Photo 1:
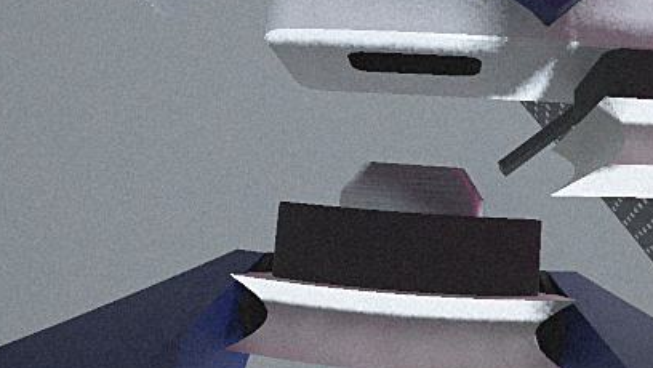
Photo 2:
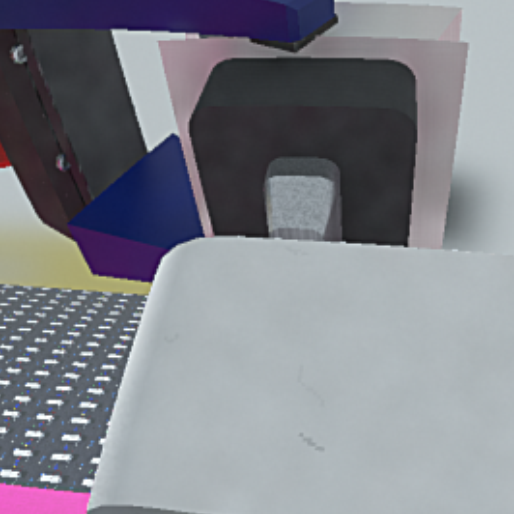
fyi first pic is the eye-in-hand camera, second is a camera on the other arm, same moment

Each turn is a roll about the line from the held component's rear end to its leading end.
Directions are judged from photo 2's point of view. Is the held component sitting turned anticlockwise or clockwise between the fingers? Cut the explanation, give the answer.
Clockwise
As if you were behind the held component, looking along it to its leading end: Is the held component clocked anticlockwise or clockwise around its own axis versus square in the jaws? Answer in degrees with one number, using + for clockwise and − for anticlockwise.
-2
